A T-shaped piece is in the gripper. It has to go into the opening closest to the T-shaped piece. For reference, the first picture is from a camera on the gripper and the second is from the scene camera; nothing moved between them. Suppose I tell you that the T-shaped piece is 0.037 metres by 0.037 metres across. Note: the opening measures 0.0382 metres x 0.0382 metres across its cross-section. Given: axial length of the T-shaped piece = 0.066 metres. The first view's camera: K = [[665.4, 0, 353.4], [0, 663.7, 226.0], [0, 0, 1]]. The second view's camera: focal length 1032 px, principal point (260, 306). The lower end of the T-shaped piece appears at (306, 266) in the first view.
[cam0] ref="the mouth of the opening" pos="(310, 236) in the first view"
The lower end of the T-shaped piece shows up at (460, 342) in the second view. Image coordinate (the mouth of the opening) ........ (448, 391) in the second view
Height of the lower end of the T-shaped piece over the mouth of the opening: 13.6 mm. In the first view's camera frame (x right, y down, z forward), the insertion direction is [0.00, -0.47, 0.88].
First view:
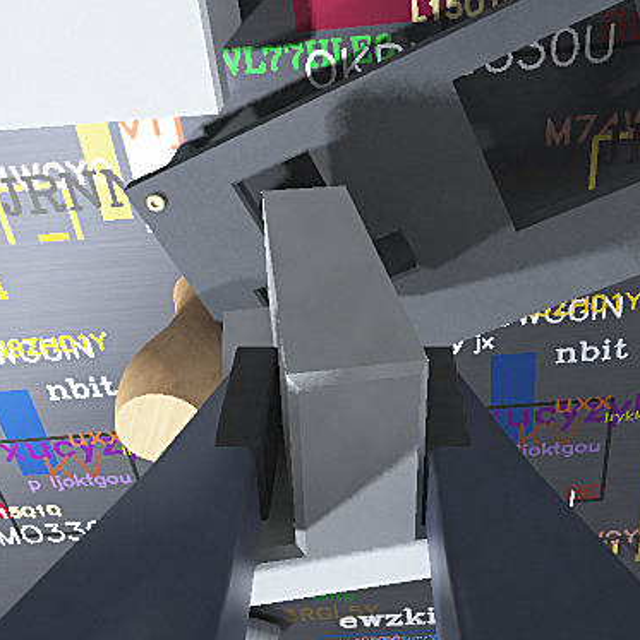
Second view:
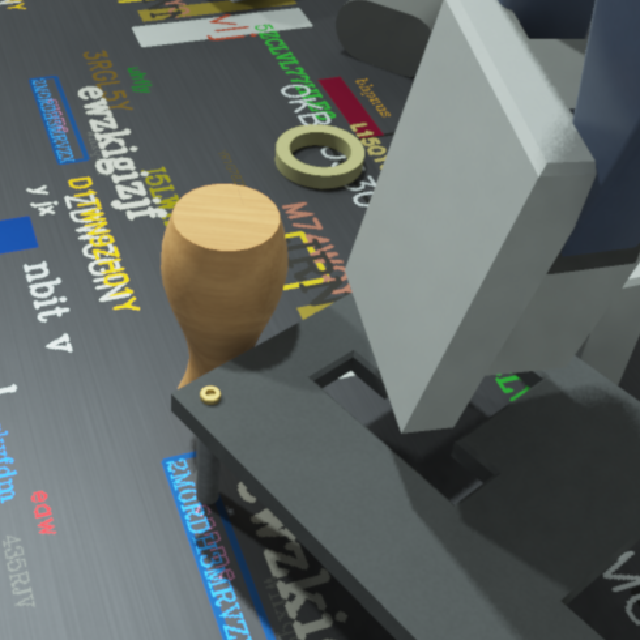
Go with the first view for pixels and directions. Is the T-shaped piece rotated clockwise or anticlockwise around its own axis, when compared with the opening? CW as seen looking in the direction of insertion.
clockwise

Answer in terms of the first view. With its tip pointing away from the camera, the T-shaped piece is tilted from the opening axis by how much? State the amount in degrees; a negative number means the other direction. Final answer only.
+5.9

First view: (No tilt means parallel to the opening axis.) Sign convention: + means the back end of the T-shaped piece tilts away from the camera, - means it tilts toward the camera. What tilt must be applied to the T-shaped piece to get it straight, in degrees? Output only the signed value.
+5.9

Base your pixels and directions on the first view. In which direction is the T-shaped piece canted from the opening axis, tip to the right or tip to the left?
left

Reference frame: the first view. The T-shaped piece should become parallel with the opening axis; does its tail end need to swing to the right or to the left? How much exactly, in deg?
left, 9.1°

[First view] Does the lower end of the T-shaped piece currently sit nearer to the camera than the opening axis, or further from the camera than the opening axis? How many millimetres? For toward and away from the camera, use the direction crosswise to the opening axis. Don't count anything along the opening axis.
further, 0.1 mm
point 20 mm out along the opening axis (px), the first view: (305, 282)
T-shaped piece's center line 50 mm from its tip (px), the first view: (342, 414)
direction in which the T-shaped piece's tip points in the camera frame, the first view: [-0.17, -0.39, 0.91]
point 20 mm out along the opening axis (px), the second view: (467, 319)
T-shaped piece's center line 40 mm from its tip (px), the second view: (540, 197)
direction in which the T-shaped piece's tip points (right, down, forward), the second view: [-0.17, 0.61, 0.77]
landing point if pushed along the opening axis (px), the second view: (447, 391)
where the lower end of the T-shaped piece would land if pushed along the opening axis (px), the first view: (310, 236)

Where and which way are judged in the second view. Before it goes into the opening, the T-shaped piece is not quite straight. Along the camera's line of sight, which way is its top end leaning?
Toward the camera

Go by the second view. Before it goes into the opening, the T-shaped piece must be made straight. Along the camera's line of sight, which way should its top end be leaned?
Away from the camera
